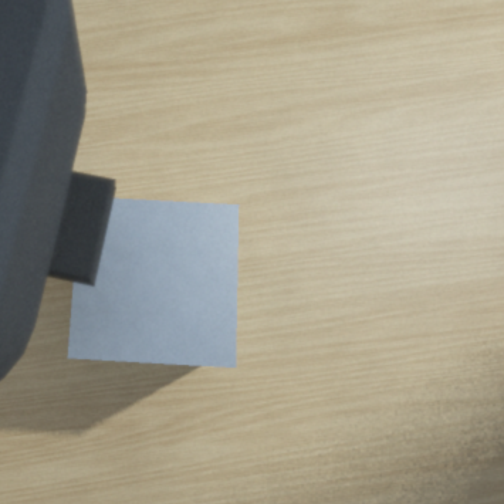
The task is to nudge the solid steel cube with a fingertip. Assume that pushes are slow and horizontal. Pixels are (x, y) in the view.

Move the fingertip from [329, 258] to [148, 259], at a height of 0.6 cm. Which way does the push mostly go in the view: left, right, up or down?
left

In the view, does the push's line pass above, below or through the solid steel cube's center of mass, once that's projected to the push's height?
Above it

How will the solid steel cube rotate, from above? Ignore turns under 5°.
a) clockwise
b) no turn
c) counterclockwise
c
